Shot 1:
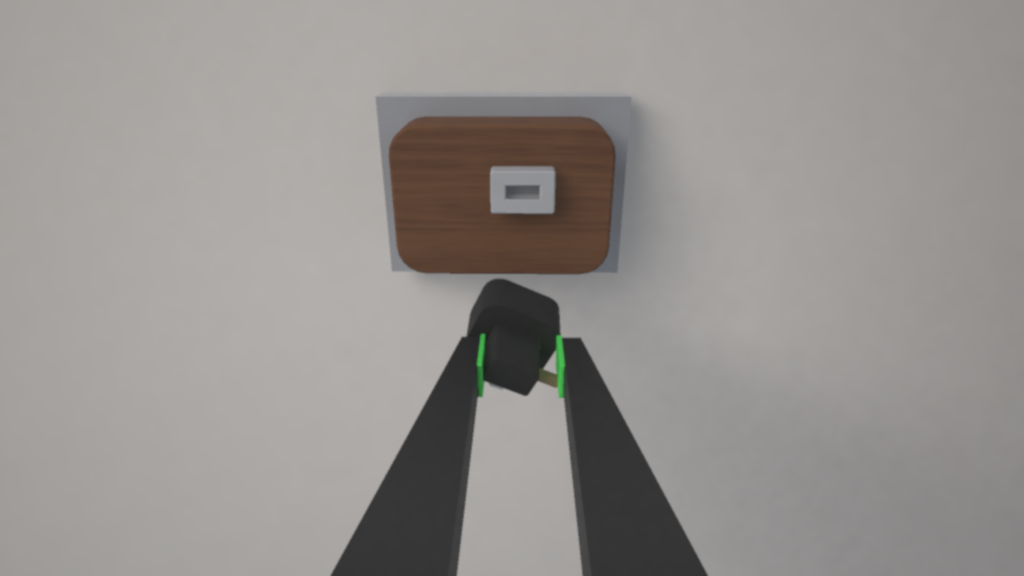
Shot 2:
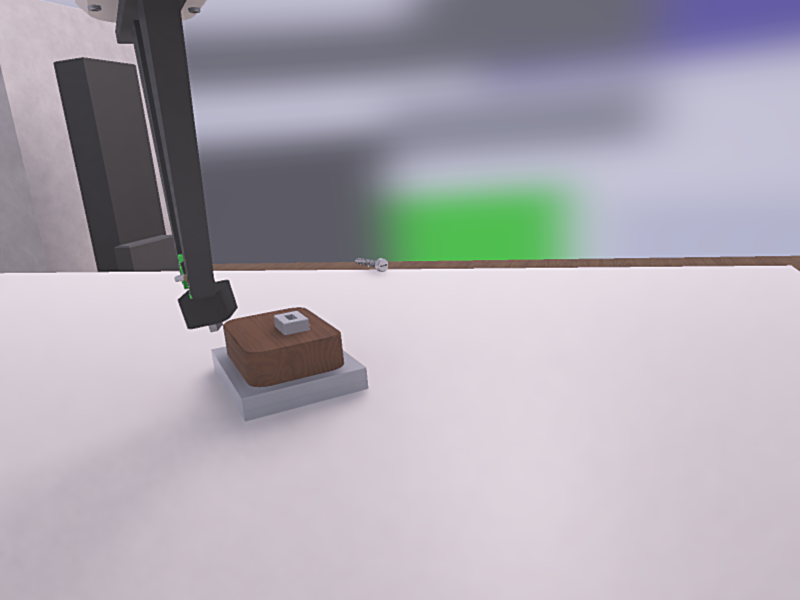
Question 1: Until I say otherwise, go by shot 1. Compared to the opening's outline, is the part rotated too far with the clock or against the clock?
with
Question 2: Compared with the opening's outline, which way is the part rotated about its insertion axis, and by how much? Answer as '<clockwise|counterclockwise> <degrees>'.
clockwise 25
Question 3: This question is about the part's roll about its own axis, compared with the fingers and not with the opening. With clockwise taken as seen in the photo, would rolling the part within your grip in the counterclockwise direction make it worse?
No
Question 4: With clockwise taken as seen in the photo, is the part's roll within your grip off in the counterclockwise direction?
No
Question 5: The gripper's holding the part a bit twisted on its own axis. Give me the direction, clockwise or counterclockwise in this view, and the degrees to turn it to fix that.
Counterclockwise, 25°
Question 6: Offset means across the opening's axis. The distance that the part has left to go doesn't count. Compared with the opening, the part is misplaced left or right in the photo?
Left
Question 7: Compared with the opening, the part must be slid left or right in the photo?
Right
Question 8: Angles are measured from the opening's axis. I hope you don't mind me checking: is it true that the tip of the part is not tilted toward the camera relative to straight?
No
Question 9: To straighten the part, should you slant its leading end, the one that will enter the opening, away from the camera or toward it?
away
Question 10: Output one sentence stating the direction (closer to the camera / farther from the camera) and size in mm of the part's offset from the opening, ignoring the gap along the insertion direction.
The part is 33.6 mm farther from the camera.
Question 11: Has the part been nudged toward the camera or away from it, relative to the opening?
Away from it
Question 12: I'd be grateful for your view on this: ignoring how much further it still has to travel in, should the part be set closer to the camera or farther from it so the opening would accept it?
closer
